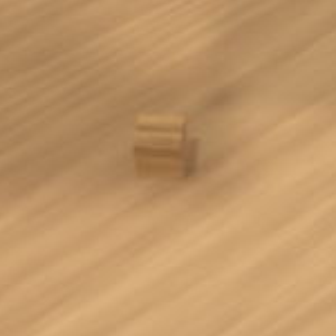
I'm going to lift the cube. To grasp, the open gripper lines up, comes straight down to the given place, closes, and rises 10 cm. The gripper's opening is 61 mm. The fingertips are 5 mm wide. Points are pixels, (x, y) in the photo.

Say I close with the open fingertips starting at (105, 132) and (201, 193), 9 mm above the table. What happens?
A finger catches its edge, and pushes it aside.
